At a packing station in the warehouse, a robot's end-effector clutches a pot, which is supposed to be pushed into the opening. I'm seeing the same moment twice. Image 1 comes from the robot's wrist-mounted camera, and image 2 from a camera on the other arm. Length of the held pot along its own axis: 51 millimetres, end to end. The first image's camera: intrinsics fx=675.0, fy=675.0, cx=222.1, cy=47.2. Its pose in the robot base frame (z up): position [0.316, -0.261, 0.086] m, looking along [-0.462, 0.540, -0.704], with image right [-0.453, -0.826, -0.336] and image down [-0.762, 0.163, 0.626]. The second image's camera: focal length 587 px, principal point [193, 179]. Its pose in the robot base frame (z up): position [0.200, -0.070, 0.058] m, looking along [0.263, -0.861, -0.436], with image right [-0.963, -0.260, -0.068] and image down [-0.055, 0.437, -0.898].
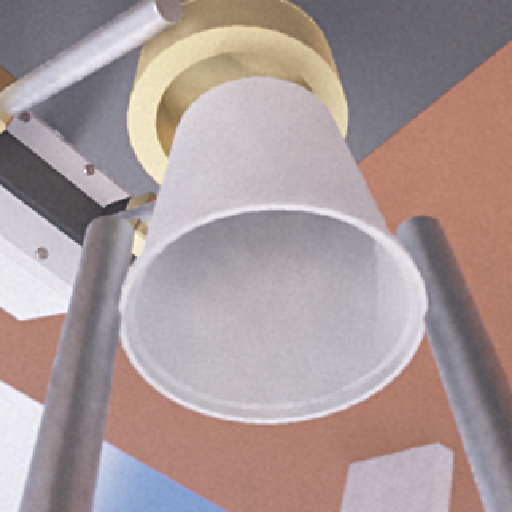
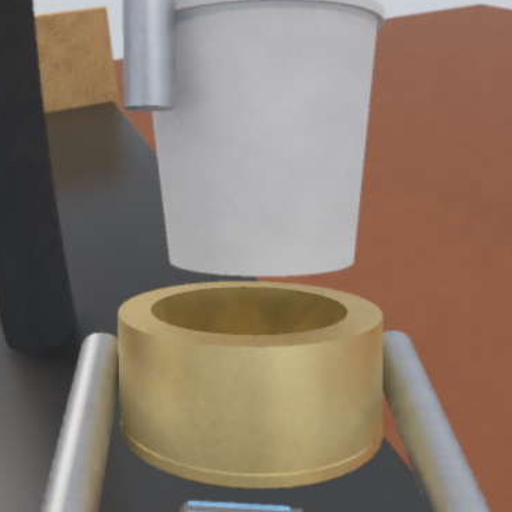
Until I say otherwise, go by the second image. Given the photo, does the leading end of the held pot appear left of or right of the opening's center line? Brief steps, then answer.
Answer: Leading end at [260, 259], opening at [247, 307]
Gap along the axis ≈ 9.8 mm
Pushed straight in, it lands at [260, 303]
Its miss has a component of 12.8 px right
Scale that way ≈ 4.63 px/mm
Offset = 12.8 / 4.63 = 2.8 mm
=> right
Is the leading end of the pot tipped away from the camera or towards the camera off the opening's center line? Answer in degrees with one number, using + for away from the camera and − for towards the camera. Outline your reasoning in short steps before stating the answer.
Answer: Leading end at [260, 259]
50 mm back along its center line: [257, 29]
If it were straight, that would be at [258, 29]
The difference has a component of 0.1 px away from the camera
At about 1.04 px/mm, that's 0.1 / 1.04 = 0.1 mm
Its back end leans asin(0.1 / 50) = 0° that way
=> 0
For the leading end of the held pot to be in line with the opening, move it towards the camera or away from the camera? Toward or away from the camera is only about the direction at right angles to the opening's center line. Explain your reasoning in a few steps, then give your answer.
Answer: The second image: leading end at [260, 259], opening at [247, 307]
The first image: leading end at [256, 148], opening at [237, 125]
Let g be the gap along the axis, d the offset away from the second image's camera, and s the offset to the right in the second image
s ≈ 2.8 mm
In the second image it looks 10.3 mm out along the axis: 0.97 g + 0.24 d = 10.3
In the first image it looks 4.3 mm across the axis (right is positive): 0.83 d + 0.55 s = 4.3
Solving: g = 9.8 mm, d = 3.3 mm
=> towards
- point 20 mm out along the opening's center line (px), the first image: [240, 174]
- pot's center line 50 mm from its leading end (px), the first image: [271, 318]
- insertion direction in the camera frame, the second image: [0.01, 1.00, 0.03]
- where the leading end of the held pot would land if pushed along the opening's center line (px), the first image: [254, 125]
